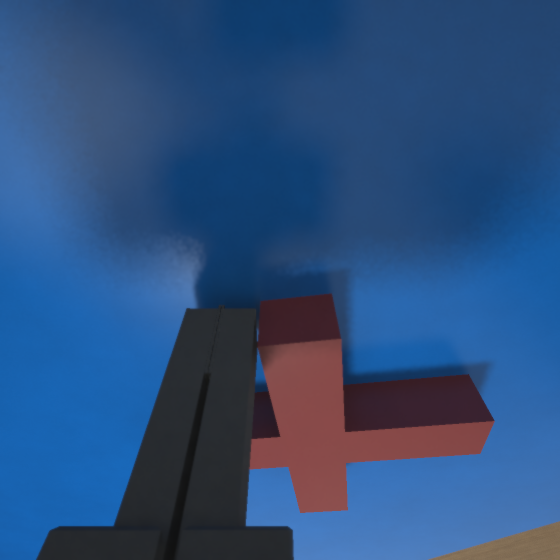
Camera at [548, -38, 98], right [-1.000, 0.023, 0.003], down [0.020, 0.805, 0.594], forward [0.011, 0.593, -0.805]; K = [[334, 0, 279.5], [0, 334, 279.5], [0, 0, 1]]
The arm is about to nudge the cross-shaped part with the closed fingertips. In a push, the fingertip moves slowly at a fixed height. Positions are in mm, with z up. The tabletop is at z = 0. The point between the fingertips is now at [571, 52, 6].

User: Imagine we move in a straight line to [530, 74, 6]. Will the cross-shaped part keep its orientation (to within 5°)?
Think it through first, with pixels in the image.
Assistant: The push goes from [224, 326] to [328, 362].
In the image, it goes mostly right.
The center of mass is at [312, 426]. Projected to the push's height, it's at [311, 414].
The push's line passes above the center of mass.
Pushing right, above the center of mass, turns it clockwise.
Answer: No

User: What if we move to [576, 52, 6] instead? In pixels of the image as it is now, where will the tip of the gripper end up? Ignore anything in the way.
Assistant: [210, 326]

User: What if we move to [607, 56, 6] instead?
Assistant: [133, 334]
